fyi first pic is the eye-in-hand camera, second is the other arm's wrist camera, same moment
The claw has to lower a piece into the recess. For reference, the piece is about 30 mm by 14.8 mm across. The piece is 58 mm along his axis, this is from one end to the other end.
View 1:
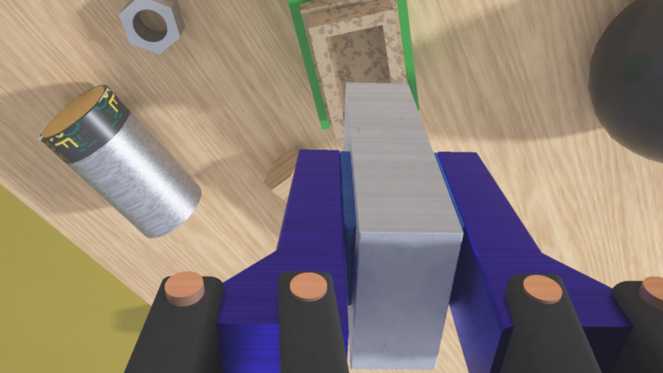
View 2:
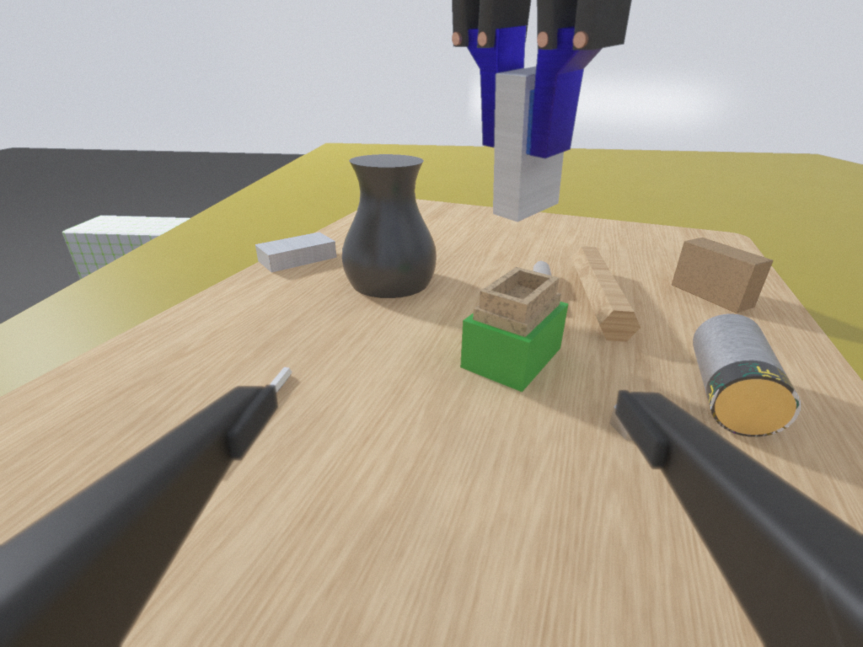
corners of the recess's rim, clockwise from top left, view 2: (490, 290), (519, 270), (549, 278), (523, 299)
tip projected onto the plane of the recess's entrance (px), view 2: (516, 287)
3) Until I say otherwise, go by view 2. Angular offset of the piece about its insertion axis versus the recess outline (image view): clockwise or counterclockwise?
clockwise
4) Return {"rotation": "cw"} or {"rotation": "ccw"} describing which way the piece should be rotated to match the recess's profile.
{"rotation": "ccw"}
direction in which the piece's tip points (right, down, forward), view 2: [0.06, 0.82, 0.57]
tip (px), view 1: (372, 139)
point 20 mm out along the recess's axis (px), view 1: (368, 112)
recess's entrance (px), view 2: (521, 284)
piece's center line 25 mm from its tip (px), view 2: (529, 154)
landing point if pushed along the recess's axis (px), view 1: (359, 65)
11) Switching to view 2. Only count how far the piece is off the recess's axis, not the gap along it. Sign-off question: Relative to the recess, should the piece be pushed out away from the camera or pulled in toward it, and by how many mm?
Out away from the camera, 4.7 mm
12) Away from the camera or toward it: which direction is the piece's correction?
Away from the camera.
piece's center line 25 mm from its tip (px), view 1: (381, 193)
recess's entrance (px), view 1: (362, 79)
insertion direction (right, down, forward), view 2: [-0.01, 0.87, 0.49]
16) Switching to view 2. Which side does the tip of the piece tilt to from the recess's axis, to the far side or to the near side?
far side
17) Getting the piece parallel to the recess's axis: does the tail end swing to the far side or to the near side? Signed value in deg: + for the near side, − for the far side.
-7
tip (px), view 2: (526, 208)
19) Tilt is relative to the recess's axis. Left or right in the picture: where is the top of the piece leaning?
Left
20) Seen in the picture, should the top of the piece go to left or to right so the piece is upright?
right
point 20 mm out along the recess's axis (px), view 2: (525, 247)
